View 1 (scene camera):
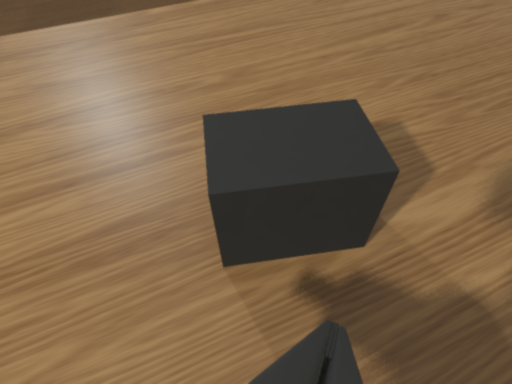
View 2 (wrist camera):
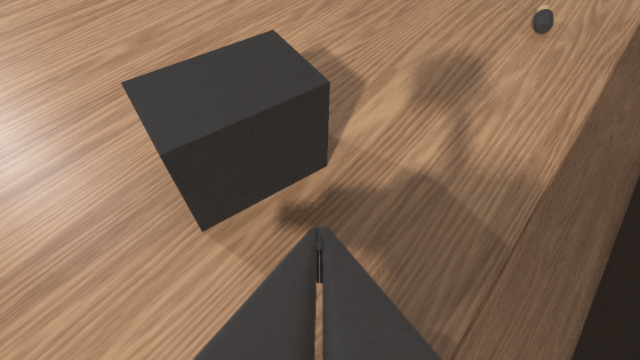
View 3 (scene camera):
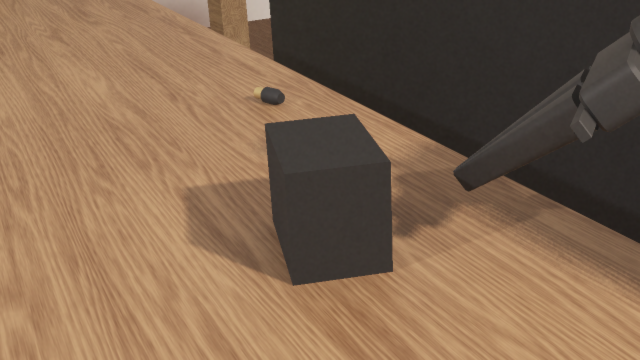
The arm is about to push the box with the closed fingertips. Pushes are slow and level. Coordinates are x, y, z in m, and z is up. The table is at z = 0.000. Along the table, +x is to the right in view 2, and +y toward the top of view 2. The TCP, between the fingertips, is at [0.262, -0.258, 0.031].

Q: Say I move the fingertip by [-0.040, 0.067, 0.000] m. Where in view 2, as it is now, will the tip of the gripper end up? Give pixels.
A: [251, 135]

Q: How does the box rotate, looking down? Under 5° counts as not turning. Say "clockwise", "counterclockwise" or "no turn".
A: counterclockwise
